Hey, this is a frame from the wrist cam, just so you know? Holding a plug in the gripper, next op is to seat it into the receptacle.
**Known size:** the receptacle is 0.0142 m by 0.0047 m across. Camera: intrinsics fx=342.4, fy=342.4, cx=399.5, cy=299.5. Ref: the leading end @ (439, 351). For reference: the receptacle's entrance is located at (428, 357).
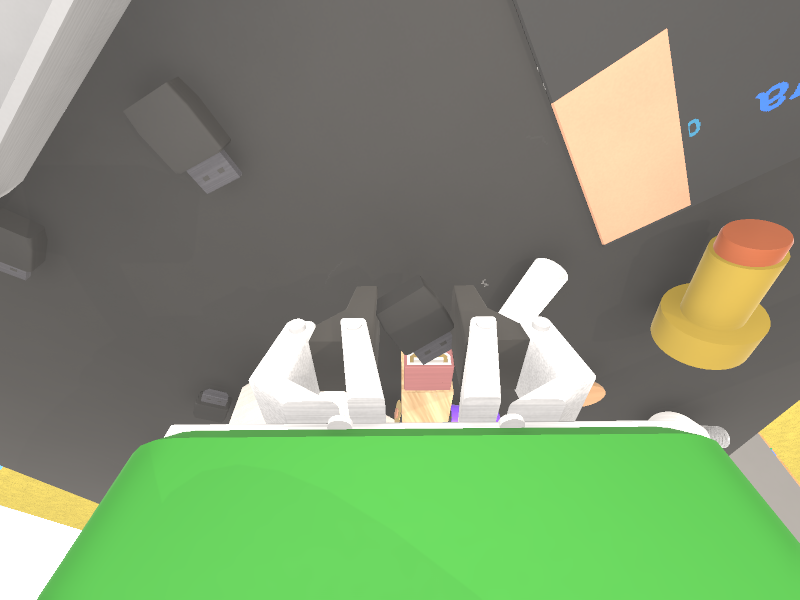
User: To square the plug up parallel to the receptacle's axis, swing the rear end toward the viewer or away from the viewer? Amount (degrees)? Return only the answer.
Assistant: toward, 3 deg
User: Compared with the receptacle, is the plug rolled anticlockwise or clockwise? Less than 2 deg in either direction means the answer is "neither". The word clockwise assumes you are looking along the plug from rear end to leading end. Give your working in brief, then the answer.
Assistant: Across its leading end, its midline runs from (422, 361) to (457, 341)
Matched to the receptacle, that would run from (421, 358) to (458, 344)
So it's rolled about 12° anticlockwise
Answer: anticlockwise
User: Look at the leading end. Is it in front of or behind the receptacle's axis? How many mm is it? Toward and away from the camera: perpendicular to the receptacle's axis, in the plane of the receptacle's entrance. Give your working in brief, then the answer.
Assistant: Leading end at (439, 351), receptacle at (428, 357)
Gap along the axis ≈ 9.7 mm
Pushed straight in, it lands at (437, 367)
Its miss has a component of 9.1 px toward the viewer
Scale that way ≈ 2.21 px/mm
Offset = 9.1 / 2.21 = 4.1 mm
Answer: in front, 4.1 mm
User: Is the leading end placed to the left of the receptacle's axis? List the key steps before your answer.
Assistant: Leading end at (439, 351), receptacle at (428, 357)
Gap along the axis ≈ 9.7 mm
Pushed straight in, it lands at (437, 367)
Its miss has a component of 10.0 px to the right
Scale that way ≈ 2.7 px/mm
Offset = 10.0 / 2.7 = 3.7 mm
Answer: no
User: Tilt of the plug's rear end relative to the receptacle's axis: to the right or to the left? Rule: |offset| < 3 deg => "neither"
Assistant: left
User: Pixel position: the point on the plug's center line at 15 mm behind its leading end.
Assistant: (418, 323)
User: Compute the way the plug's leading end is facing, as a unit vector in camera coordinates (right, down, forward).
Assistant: [0.51, 0.69, 0.51]
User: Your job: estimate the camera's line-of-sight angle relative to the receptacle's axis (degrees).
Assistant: 37 deg
